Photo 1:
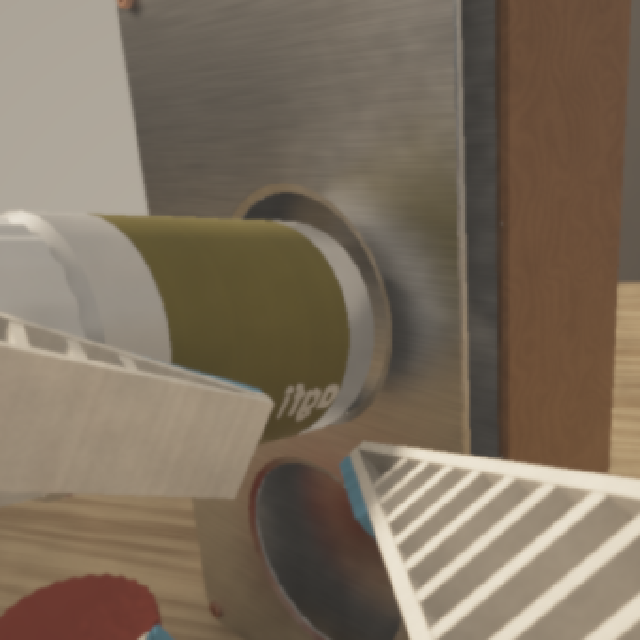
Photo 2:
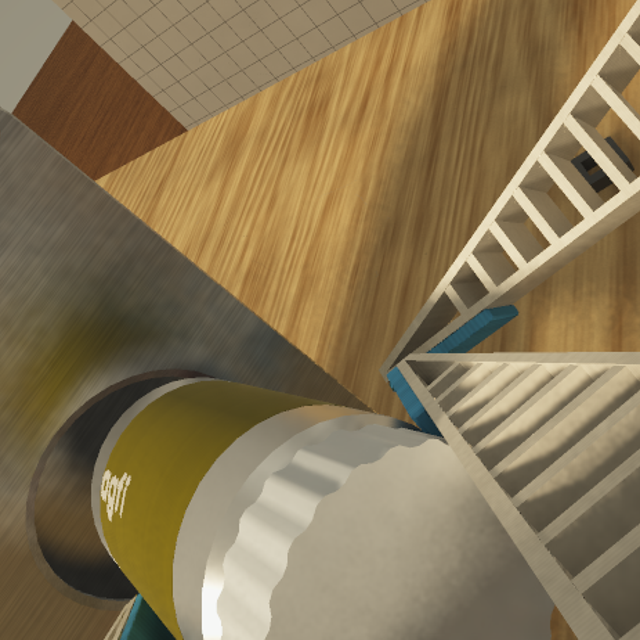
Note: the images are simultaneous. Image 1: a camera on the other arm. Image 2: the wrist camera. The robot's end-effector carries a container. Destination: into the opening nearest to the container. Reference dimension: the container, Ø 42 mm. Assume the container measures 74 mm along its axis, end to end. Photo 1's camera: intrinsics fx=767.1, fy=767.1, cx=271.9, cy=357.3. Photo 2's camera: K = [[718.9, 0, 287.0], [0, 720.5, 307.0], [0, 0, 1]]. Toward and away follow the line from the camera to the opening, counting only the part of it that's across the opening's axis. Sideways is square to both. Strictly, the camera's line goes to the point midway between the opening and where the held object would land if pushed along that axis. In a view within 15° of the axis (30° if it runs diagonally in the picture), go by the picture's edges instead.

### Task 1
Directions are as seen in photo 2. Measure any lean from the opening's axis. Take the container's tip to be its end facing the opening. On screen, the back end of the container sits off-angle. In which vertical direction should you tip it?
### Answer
Down

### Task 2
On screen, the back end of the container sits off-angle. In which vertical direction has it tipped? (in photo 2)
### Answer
Up

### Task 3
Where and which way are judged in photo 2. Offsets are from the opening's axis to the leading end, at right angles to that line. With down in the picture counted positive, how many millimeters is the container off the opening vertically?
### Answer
-6.7 mm

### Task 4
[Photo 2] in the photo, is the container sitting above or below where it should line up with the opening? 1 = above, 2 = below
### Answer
1

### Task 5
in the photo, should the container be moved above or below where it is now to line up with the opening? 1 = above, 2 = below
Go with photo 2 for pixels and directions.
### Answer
2

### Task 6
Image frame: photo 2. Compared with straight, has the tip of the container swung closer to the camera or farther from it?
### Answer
farther

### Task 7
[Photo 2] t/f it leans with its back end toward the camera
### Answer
true

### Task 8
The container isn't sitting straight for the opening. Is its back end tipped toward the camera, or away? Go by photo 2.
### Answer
Toward
